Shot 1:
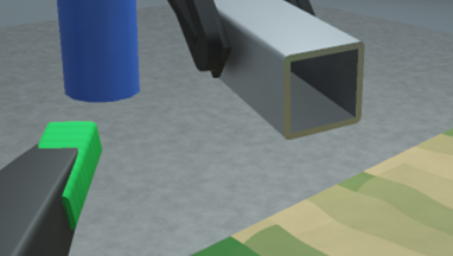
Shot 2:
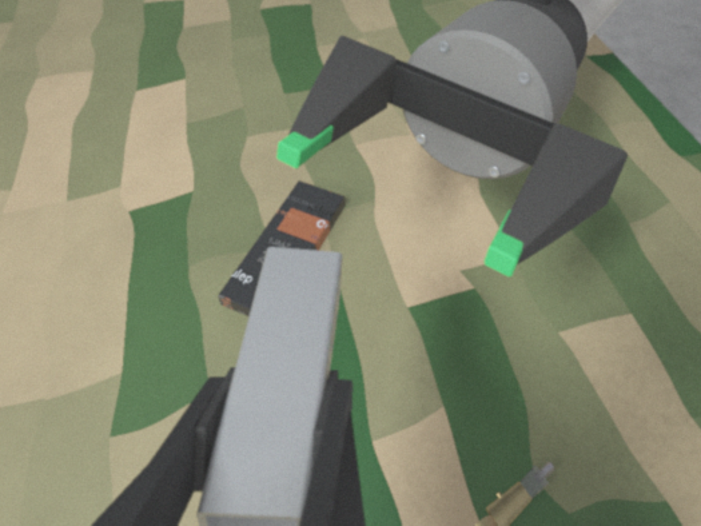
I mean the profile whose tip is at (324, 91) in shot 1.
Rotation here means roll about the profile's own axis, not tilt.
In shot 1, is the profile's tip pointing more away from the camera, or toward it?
Toward
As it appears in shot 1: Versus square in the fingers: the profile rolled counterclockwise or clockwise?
Counterclockwise
